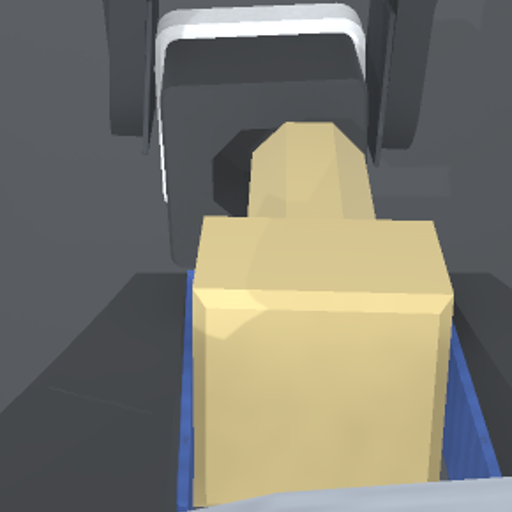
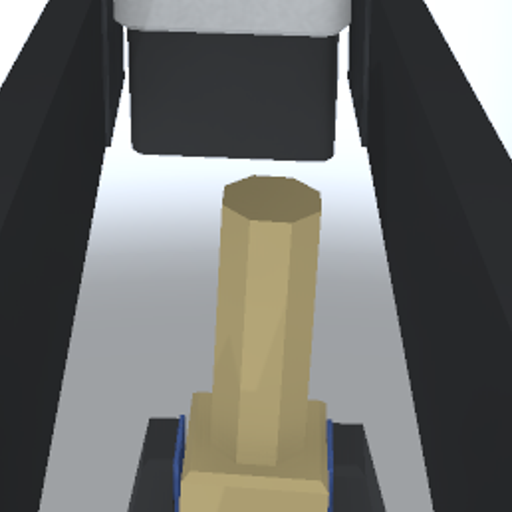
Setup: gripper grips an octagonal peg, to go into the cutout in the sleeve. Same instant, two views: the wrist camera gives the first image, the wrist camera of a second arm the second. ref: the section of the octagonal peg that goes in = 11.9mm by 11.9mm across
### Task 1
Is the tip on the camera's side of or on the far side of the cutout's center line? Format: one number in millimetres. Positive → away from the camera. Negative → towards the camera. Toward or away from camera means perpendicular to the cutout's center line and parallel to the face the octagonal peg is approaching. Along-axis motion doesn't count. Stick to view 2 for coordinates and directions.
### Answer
-5

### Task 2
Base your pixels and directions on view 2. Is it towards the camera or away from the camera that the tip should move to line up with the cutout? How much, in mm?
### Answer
Away, 5 mm

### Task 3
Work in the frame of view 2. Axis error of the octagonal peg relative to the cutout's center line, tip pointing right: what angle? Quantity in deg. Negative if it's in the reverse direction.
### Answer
+3.1

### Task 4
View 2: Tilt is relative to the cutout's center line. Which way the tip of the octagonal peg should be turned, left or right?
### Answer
It should be turned to the left.

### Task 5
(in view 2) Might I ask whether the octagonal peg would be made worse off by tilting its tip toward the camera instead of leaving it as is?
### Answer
No

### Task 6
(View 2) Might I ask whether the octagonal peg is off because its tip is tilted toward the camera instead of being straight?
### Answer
No

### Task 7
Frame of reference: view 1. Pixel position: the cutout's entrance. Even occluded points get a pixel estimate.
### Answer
(266, 178)

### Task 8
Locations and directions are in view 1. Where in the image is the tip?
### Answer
(307, 175)

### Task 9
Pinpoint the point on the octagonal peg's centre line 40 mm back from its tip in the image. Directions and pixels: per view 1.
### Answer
(316, 356)

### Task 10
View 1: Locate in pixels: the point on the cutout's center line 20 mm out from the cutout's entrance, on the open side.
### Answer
(273, 264)

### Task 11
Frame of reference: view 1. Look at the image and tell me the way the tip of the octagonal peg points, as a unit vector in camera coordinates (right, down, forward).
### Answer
[0.05, -0.36, 0.93]

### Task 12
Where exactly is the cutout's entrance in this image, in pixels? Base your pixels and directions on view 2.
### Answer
(240, 110)

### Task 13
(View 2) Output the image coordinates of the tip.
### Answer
(272, 198)

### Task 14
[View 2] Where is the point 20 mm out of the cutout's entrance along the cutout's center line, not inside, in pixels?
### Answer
(241, 250)

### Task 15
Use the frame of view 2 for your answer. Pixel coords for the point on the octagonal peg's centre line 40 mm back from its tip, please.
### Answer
(254, 480)

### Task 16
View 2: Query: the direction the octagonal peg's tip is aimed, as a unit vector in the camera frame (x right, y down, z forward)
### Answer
[0.05, -0.97, -0.26]

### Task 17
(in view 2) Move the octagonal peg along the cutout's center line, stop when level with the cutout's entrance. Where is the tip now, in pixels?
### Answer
(272, 131)

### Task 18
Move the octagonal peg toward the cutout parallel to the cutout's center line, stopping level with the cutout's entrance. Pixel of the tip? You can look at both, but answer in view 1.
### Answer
(302, 140)

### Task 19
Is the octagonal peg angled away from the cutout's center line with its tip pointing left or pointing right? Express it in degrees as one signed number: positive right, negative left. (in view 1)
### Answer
+2.2

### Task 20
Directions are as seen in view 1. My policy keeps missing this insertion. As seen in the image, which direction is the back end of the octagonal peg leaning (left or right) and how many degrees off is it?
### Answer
Left, 2.2 degrees
